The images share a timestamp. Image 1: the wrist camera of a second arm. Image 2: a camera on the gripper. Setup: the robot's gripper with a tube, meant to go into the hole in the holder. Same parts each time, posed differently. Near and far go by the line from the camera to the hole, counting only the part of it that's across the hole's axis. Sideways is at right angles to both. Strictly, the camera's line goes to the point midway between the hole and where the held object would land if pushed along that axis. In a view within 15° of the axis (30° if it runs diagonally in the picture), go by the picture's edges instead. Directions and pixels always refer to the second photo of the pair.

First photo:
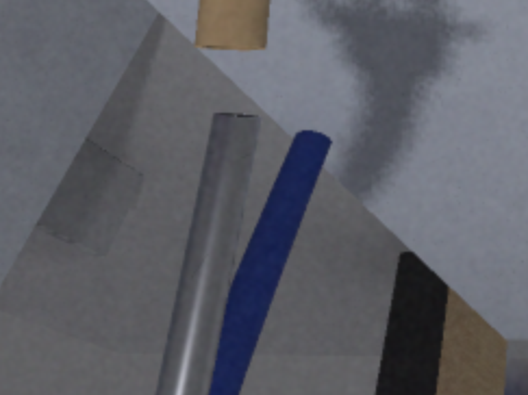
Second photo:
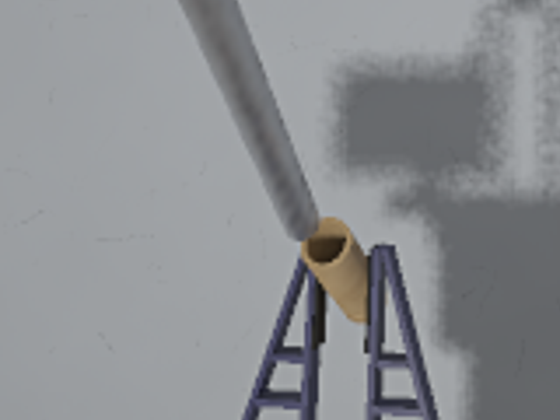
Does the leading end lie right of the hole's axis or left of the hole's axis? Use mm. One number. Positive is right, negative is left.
-2.2
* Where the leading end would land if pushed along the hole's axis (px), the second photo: (316, 242)

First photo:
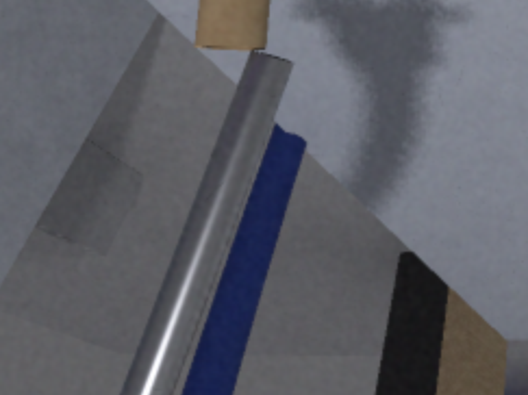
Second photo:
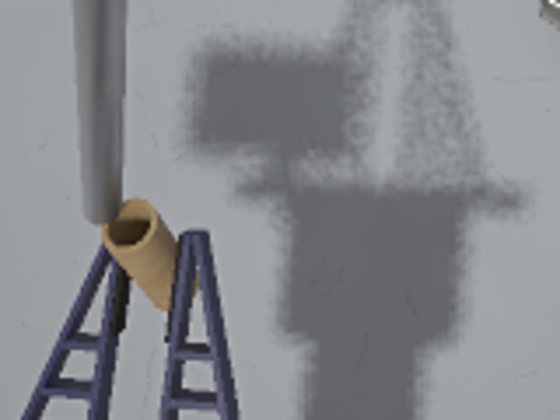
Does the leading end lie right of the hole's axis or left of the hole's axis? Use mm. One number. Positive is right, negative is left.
-6.0
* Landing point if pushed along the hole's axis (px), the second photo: (104, 209)

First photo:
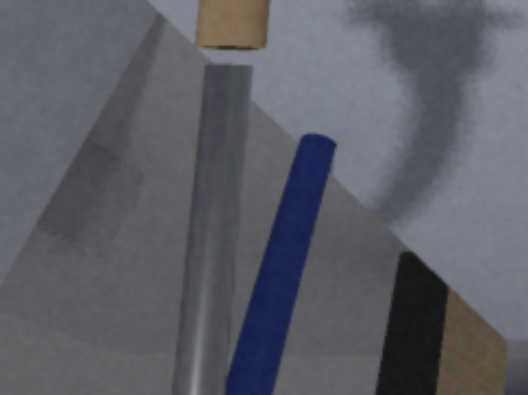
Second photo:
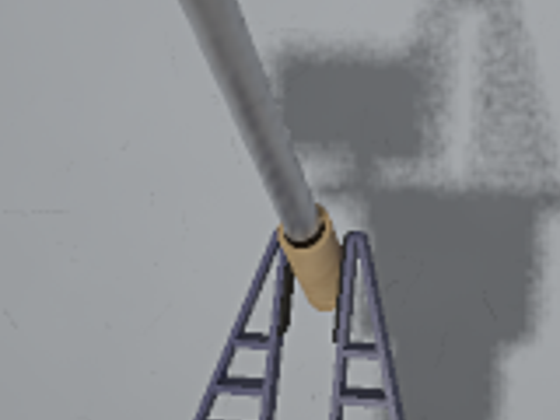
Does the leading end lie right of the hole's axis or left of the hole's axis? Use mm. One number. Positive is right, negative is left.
0.0
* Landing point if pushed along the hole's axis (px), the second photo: (304, 228)

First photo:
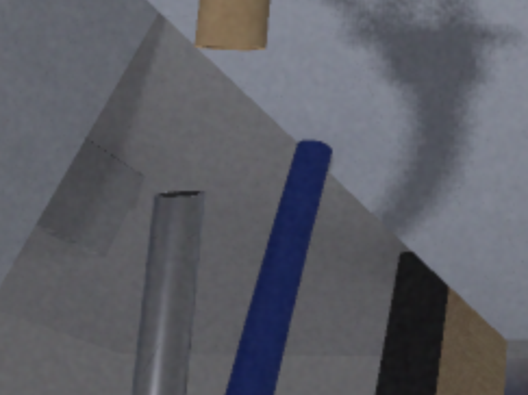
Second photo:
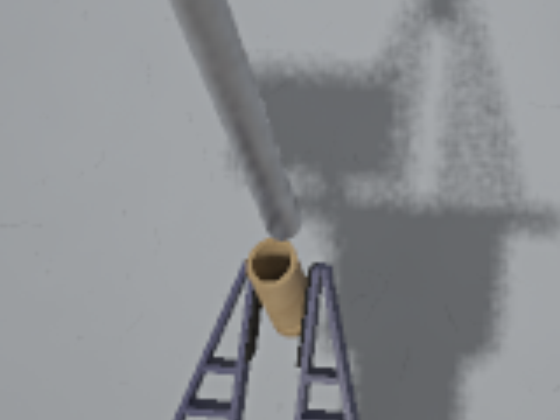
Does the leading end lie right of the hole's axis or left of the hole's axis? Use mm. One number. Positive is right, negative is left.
5.5
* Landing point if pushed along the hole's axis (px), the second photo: (299, 262)
